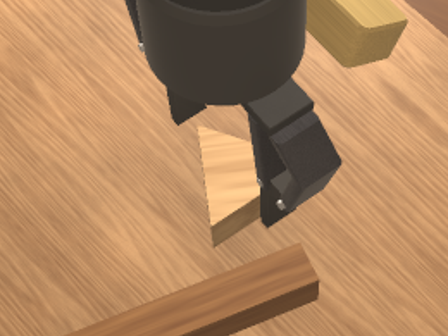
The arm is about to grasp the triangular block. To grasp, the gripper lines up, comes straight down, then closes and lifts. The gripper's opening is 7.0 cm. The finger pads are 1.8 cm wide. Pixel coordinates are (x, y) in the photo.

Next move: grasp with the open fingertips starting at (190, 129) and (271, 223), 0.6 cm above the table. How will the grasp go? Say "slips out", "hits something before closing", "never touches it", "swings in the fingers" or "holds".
holds
